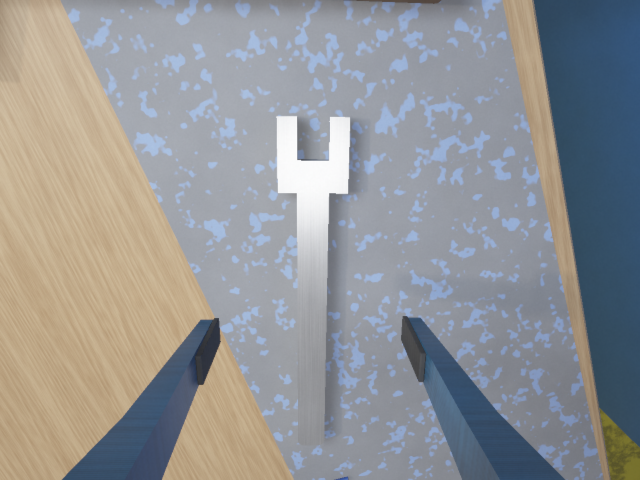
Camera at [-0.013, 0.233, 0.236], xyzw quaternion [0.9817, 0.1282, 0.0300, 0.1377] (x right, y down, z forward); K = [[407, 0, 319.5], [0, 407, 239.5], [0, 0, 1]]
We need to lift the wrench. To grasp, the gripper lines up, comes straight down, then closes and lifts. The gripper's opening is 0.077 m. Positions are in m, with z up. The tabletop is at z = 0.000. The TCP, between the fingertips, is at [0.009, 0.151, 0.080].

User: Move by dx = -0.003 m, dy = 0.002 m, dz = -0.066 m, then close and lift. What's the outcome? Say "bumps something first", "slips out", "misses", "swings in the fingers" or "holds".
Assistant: misses
